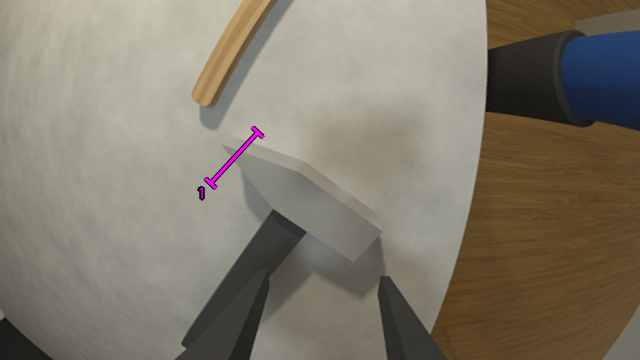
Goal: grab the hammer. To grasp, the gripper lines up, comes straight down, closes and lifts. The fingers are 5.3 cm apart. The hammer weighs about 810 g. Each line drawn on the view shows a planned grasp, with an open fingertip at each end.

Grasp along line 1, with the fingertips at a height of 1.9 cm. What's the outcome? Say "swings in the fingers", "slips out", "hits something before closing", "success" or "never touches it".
swings in the fingers
